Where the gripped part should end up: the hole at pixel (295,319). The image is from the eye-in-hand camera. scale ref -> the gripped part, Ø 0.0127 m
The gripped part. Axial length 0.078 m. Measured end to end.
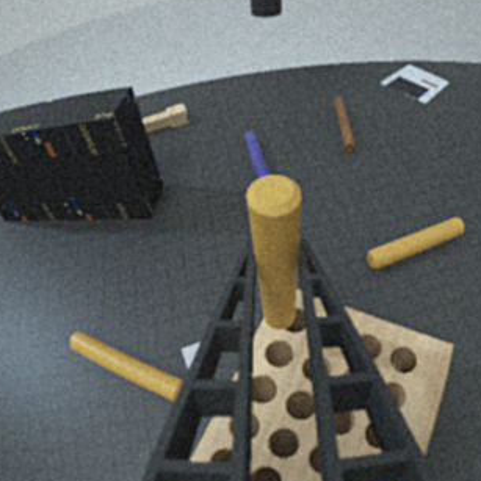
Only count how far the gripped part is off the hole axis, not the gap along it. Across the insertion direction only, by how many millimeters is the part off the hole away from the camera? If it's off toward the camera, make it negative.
-6.0 mm

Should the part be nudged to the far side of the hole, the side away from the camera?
Yes

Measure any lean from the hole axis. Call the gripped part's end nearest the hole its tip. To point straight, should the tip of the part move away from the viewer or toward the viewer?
toward

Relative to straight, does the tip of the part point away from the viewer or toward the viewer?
away
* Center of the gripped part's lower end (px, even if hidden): (279, 317)
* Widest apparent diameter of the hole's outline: 28 px
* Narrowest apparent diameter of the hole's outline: 25 px
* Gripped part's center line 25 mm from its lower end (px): (278, 291)
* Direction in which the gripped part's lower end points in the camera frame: [0.03, 0.52, 0.85]
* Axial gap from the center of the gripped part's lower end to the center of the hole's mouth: 16.2 mm
